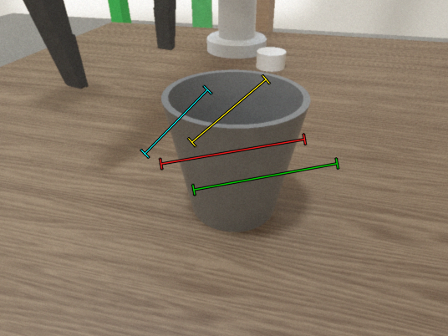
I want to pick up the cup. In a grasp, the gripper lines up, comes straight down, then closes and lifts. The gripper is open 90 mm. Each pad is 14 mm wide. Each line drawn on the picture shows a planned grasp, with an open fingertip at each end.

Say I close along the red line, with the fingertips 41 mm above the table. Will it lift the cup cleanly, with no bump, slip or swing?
Yes
